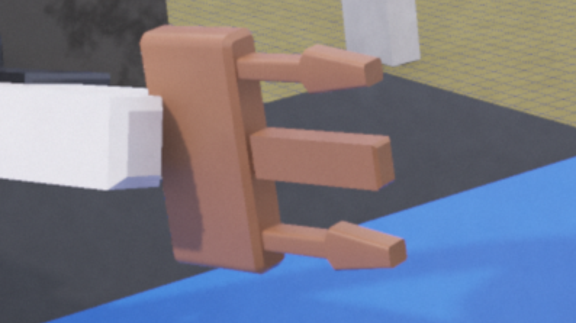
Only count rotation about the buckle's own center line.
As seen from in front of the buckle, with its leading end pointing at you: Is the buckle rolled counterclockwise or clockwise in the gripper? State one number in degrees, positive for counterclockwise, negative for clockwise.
16
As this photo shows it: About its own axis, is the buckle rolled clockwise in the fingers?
no
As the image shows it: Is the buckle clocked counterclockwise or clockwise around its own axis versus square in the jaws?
counterclockwise
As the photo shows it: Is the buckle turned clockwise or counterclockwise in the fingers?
counterclockwise
